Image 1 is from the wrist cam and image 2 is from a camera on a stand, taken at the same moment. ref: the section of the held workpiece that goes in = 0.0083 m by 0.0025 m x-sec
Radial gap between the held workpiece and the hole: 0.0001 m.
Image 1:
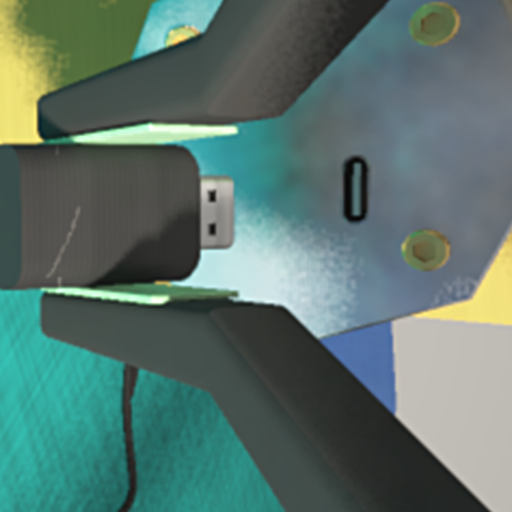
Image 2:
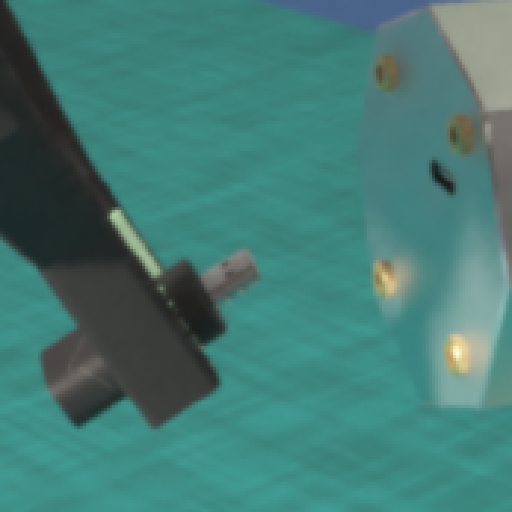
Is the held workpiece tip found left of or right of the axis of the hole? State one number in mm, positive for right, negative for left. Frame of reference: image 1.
-8.5
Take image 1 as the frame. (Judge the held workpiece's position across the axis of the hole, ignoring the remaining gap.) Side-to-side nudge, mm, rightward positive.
8.5 mm
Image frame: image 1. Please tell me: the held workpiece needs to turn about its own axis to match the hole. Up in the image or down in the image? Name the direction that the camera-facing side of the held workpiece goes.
Down
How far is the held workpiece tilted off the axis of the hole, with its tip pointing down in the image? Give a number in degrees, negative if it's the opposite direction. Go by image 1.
3
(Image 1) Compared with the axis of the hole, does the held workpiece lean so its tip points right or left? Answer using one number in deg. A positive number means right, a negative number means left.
31
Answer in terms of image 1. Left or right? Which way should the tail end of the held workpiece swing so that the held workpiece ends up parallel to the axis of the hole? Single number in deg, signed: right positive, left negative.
31
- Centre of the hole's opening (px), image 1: (355, 190)
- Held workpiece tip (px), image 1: (227, 212)
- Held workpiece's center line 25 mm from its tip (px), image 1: (34, 216)
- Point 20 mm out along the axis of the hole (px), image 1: (320, 211)
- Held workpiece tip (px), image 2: (254, 262)
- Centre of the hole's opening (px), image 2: (442, 177)
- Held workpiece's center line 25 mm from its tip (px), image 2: (85, 373)
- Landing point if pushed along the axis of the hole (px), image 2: (440, 238)
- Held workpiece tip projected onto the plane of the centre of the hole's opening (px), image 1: (284, 186)
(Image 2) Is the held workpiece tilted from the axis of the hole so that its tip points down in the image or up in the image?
Up
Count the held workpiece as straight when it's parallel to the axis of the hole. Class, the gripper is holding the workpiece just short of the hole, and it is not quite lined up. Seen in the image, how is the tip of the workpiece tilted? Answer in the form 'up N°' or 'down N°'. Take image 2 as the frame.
up 26°
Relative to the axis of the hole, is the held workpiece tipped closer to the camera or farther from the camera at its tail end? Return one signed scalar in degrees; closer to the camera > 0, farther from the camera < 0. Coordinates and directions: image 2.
-17
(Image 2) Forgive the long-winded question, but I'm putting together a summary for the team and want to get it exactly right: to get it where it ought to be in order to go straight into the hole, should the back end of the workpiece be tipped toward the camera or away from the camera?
Toward
